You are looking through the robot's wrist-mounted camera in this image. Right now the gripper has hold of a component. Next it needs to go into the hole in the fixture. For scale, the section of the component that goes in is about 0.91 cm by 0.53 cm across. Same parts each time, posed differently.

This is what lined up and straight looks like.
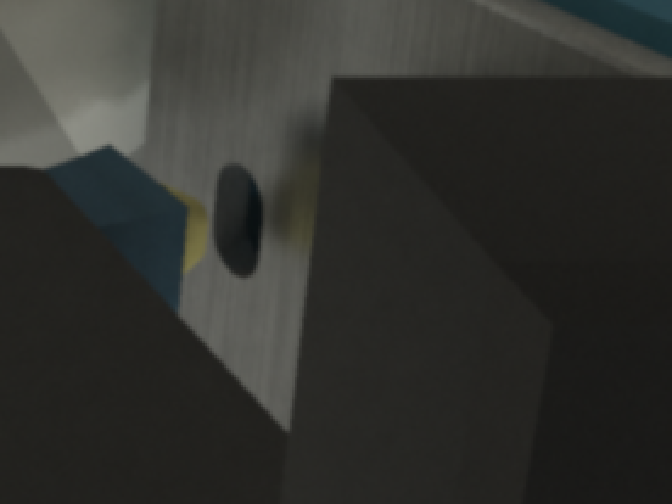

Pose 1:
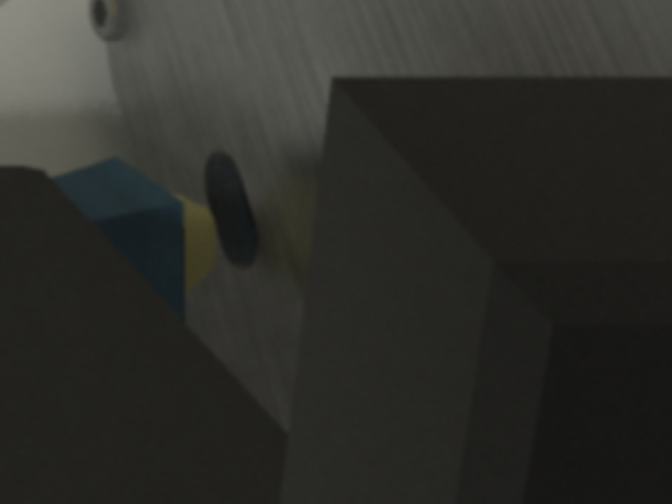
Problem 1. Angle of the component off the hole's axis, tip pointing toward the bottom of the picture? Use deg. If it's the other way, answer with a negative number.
-2
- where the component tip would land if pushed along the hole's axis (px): (235, 236)

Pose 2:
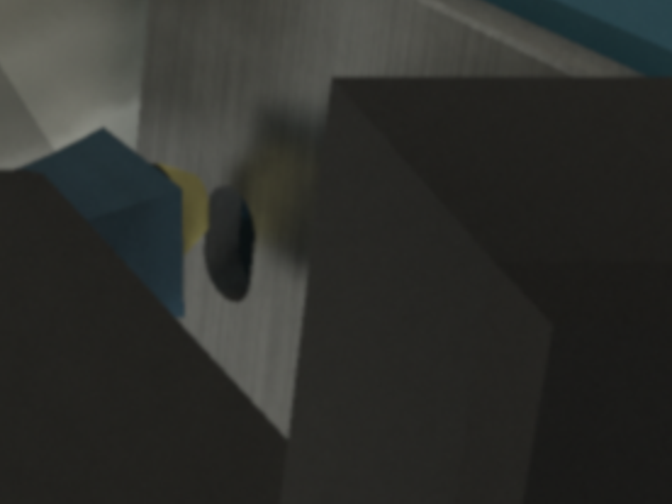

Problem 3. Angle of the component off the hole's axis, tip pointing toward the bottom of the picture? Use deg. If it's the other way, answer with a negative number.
-5

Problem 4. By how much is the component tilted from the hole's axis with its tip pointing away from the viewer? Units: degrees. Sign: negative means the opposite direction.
-4
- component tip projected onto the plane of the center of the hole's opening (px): (217, 199)

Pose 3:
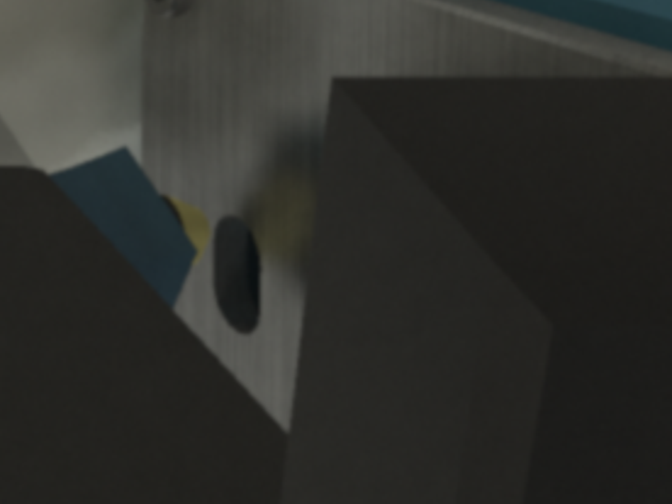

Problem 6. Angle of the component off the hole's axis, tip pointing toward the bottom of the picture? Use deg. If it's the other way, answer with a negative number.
0

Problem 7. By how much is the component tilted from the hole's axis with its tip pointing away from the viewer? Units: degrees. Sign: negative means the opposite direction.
0
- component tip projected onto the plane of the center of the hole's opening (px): (221, 230)
